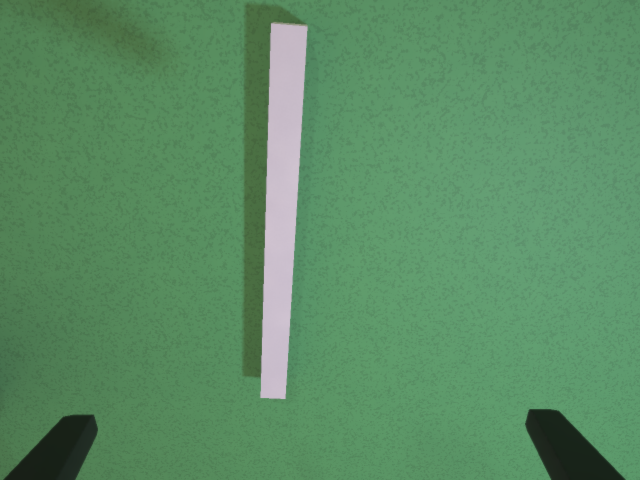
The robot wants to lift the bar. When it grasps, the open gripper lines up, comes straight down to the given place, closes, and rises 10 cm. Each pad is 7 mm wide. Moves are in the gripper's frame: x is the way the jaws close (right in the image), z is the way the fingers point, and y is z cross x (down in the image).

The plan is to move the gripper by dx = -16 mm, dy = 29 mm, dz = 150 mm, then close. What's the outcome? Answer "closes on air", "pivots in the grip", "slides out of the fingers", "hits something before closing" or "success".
success

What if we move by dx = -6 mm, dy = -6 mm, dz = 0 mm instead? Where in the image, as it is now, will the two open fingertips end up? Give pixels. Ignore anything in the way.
(65, 404) and (506, 399)

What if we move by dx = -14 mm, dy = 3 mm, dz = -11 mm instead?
(16, 470) and (483, 463)

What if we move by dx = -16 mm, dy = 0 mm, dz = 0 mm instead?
(30, 423) and (462, 417)

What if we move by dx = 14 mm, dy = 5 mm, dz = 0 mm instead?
(158, 435) and (579, 430)

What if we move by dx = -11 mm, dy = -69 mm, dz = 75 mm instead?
(112, 86) and (442, 86)

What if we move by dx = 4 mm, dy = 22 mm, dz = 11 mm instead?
(142, 447) and (511, 442)

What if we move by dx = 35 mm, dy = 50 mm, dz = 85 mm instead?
(271, 353) and (505, 350)
